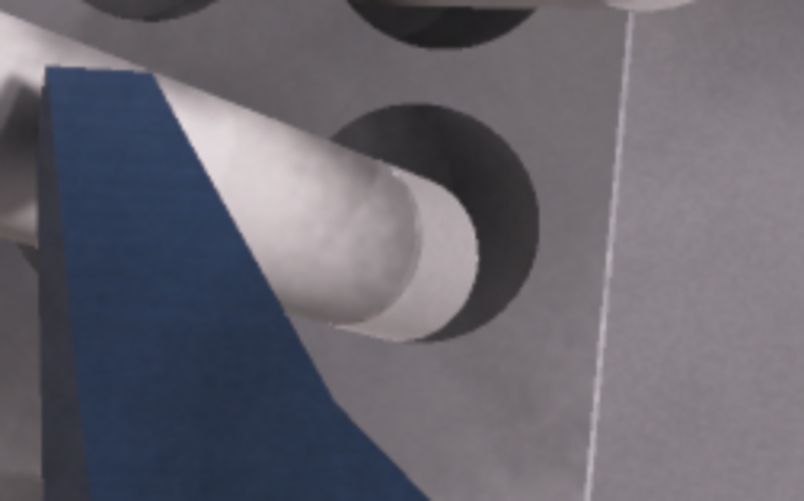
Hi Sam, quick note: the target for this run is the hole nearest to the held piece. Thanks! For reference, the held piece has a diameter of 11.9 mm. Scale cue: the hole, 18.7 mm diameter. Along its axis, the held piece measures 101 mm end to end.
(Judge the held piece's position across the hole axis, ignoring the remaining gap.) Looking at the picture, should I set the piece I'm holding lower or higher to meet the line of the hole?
higher

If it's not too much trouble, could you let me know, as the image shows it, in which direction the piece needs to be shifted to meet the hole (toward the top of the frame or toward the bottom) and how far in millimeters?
Toward the top of the frame, 1.4 mm

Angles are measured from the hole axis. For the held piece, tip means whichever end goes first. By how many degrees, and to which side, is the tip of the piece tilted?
37° to the right

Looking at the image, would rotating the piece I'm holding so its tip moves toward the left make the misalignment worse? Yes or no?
No

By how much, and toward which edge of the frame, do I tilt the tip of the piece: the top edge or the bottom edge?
14° toward the top edge

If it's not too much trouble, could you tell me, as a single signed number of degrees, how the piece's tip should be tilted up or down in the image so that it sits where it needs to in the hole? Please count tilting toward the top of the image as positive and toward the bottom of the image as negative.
+14°

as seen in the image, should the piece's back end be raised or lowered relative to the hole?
it should be lowered.

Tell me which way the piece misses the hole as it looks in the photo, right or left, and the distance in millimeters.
Left, 2.9 millimeters

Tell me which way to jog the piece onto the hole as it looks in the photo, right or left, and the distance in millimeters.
Right, 2.9 millimeters

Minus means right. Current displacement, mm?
2.9 mm
